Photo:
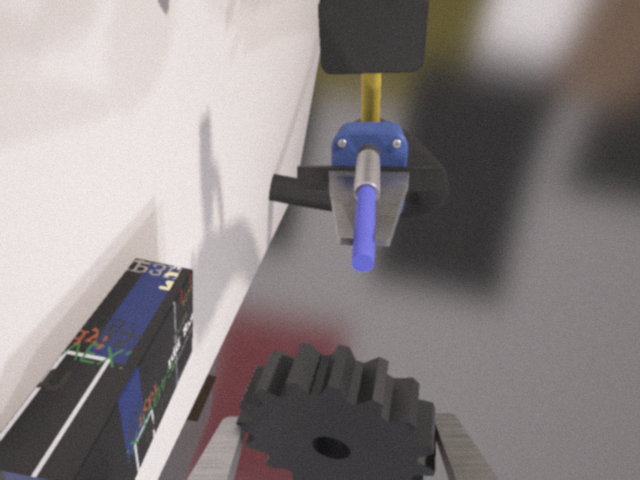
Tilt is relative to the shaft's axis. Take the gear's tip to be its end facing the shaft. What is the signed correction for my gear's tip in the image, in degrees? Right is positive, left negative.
-7°

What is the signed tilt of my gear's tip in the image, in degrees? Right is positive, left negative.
7°

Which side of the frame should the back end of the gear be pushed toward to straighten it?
Right

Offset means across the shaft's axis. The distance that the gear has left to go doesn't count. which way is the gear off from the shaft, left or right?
left

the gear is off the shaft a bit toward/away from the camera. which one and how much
away, 7 mm

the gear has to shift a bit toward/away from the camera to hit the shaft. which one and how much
toward, 7 mm

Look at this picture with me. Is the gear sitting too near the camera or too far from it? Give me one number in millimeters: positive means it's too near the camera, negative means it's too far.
-7 mm
